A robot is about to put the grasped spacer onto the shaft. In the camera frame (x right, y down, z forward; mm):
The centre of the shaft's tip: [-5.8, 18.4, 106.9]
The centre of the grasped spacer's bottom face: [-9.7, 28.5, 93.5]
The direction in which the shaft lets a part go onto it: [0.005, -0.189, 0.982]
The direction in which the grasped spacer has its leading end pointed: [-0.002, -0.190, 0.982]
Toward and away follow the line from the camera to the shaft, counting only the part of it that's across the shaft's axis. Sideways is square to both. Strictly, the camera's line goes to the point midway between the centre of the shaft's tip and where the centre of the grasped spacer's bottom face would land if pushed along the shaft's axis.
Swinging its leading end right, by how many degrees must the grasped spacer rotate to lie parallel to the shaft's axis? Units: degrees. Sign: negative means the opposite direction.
0
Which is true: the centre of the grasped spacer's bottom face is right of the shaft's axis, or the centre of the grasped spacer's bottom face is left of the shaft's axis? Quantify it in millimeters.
Left, 2 mm
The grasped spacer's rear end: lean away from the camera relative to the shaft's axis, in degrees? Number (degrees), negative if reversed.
0
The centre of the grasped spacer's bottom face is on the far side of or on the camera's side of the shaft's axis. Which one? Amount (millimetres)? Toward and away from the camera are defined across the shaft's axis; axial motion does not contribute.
Far side, 8 mm
